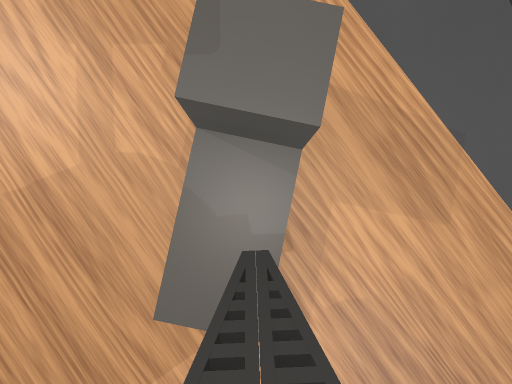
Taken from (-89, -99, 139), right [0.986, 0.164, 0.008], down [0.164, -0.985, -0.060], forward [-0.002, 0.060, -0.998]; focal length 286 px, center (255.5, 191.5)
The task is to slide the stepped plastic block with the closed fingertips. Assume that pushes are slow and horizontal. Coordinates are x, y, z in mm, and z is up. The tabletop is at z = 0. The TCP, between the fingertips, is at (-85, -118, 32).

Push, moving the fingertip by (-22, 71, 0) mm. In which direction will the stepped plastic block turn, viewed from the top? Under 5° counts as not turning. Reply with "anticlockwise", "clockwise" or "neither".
neither

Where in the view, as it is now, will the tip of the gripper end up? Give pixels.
(229, 68)

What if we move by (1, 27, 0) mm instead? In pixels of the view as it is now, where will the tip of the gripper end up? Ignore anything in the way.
(270, 188)

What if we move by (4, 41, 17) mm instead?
(289, 145)

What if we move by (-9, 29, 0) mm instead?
(244, 179)
